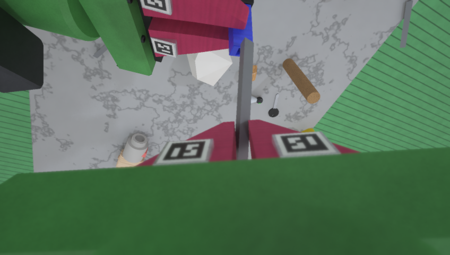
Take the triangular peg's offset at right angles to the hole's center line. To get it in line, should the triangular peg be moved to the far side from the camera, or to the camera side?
To the far side from the camera, 12.0 mm.
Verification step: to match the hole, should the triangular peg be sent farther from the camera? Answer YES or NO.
YES
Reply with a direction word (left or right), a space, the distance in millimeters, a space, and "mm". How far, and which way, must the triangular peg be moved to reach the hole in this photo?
left 3.6 mm
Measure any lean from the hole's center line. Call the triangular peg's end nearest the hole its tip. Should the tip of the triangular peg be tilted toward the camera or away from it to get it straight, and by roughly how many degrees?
Away from the camera, 5°
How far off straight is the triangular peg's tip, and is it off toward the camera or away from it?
5°, toward the camera
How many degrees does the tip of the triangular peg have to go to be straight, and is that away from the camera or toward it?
5°, away from the camera
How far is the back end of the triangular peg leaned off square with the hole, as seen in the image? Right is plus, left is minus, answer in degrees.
-5°
